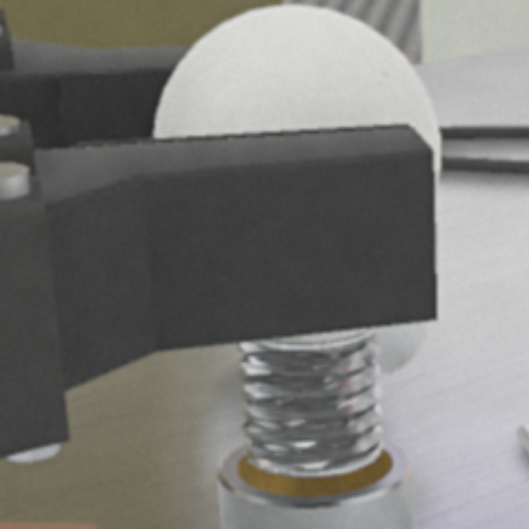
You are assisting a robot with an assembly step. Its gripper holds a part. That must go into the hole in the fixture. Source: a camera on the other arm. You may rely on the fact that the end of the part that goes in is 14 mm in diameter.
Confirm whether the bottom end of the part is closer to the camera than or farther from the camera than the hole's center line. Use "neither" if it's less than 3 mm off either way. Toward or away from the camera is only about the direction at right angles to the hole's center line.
neither
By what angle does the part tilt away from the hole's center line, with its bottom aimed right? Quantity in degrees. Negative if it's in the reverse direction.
0
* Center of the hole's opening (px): (315, 464)
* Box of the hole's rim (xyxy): [236, 435, 393, 496]
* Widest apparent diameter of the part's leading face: 135 px
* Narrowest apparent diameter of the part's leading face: 51 px
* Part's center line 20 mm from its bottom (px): (303, 258)
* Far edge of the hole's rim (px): (313, 435)
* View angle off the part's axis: 68°
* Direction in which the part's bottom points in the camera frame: [-0.01, 0.90, 0.43]
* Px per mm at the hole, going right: 10.1
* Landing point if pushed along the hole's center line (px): (314, 464)
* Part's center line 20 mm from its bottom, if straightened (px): (304, 258)
